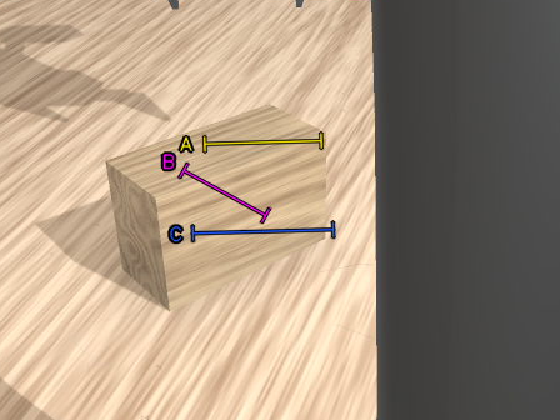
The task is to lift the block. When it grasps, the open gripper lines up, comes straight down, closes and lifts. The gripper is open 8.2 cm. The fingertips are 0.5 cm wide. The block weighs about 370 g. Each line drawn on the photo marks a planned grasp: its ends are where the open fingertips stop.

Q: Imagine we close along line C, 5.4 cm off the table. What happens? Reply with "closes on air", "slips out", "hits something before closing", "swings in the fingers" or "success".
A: hits something before closing
